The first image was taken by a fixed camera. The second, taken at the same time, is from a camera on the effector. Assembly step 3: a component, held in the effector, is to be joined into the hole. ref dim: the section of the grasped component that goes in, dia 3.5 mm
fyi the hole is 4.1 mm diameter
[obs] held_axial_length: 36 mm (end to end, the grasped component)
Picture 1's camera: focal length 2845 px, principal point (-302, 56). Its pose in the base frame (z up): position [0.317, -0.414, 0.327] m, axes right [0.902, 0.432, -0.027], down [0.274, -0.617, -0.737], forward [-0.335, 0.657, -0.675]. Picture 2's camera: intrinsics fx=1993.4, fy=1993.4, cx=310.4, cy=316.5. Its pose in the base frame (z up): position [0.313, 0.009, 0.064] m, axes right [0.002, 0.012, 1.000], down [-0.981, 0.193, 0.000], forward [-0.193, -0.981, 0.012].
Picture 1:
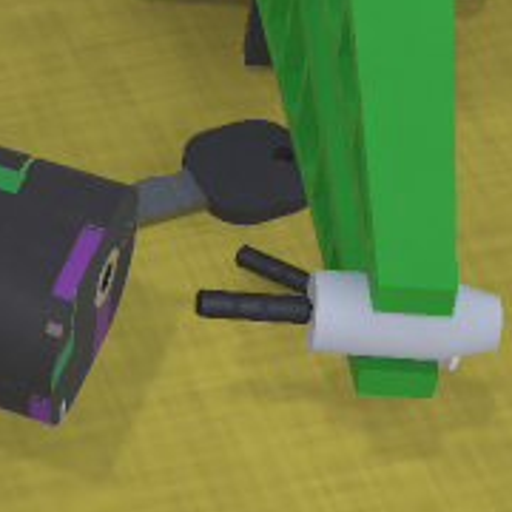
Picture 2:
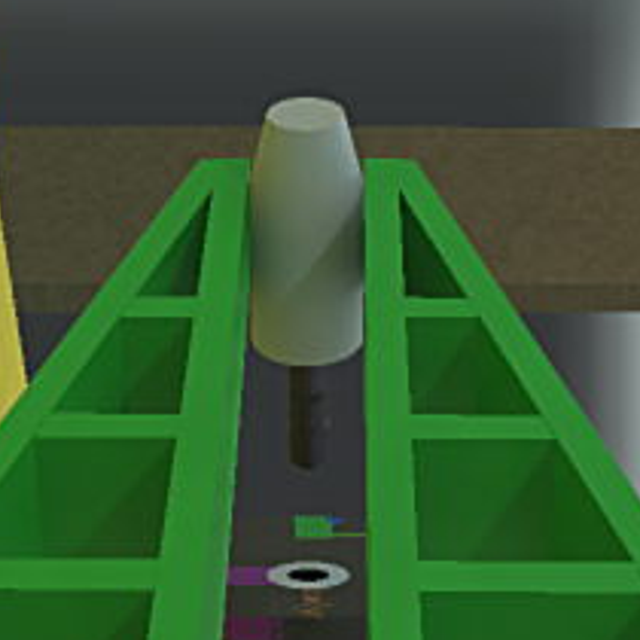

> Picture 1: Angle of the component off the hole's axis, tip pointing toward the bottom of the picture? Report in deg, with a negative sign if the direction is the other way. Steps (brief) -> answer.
Tip at (196, 303)
30 mm back along its center line: (442, 319)
If it were straight, that would be at (436, 378)
The difference has a component of 59.3 px toward the top of the picture
At about 8.24 px/mm, that's 59.3 / 8.24 = 7.2 mm
Its tail end leans asin(7.2 / 30) = 14° that way, so its tip points toward the bottom of the picture
=> 14
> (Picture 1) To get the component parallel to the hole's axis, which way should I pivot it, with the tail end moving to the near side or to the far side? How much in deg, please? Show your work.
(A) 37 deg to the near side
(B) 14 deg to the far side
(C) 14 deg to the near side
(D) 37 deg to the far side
If it were straight, the component would be seen about 81° from end-on
It's seen about 95° from end-on
Its tail end leans 95 - 81 = 14° to the far side, so its tip points to the near side
=> C
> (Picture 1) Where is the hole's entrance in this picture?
(106, 277)
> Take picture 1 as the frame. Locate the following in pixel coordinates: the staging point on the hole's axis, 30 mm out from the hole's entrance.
(341, 352)
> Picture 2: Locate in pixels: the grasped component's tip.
(308, 461)
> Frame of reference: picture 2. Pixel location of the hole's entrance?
(308, 575)
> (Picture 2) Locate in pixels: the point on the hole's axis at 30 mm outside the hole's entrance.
(308, 269)
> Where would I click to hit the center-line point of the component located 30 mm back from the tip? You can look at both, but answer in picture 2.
(306, 180)
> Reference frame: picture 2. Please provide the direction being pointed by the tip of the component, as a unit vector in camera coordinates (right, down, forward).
[0.01, 0.86, 0.51]
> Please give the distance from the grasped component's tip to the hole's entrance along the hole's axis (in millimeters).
11.5 mm
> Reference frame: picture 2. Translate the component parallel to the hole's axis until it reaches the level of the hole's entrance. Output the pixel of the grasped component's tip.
(308, 577)
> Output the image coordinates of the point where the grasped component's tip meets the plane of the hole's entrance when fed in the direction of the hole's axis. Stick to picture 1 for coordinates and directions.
(107, 275)
